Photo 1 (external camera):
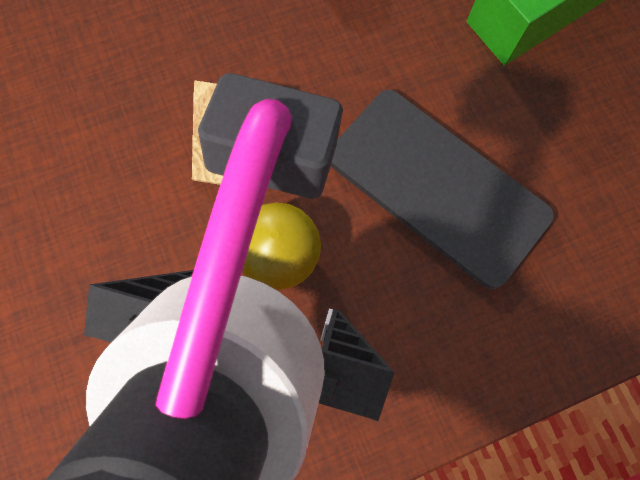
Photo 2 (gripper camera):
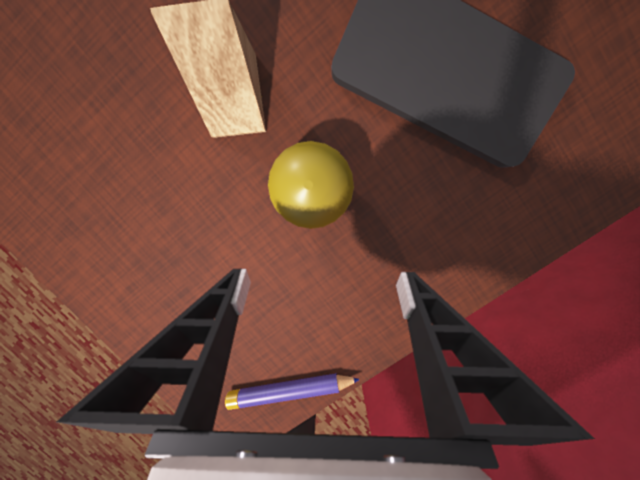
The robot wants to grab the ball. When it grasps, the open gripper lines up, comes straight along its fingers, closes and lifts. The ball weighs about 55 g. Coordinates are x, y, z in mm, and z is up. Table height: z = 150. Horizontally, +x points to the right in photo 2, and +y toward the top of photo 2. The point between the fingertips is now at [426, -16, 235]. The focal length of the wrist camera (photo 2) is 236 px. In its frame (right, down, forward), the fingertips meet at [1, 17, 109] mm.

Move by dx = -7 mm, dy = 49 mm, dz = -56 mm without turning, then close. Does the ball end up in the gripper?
Yes

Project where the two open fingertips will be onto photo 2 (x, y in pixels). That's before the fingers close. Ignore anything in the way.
[260, 175] and [365, 176]

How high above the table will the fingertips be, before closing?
29 mm
